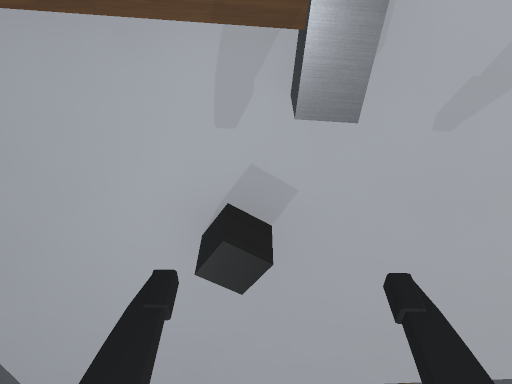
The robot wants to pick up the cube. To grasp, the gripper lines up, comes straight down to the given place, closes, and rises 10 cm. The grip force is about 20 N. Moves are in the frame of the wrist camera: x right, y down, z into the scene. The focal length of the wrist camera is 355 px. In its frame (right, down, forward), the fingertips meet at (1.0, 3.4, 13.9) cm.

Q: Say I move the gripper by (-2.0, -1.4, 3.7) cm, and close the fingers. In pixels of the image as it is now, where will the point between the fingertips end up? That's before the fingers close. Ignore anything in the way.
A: (235, 232)

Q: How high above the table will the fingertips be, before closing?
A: 1.2 cm

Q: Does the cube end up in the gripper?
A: No.

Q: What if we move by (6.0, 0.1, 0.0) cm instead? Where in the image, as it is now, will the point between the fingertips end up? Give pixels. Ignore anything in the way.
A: (433, 280)

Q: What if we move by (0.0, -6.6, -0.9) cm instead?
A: (283, 103)

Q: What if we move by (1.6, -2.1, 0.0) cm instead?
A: (322, 223)

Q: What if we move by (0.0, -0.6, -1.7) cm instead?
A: (284, 273)

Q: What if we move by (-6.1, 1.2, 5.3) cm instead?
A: (160, 276)

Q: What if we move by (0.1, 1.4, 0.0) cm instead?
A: (283, 314)

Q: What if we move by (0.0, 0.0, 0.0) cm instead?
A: (282, 278)
